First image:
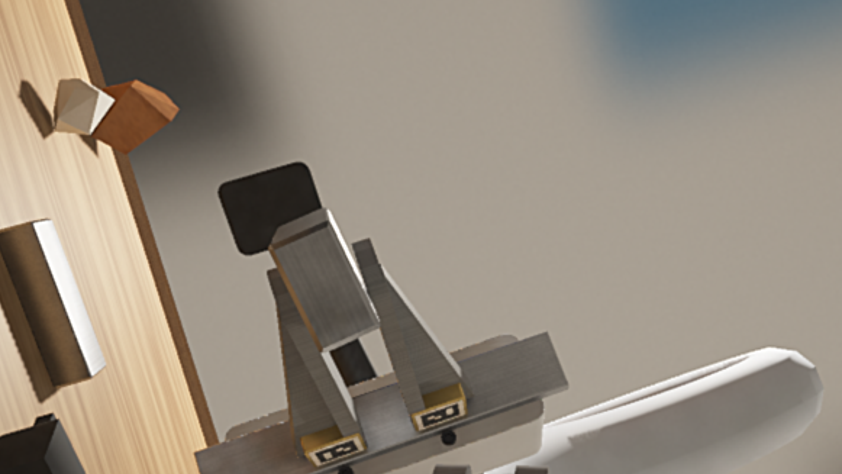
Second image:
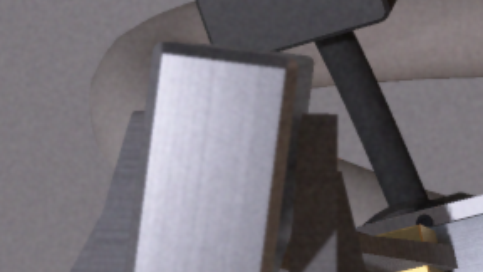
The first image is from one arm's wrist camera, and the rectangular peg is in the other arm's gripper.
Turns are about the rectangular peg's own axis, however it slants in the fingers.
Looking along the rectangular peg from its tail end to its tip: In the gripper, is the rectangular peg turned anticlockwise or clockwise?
clockwise
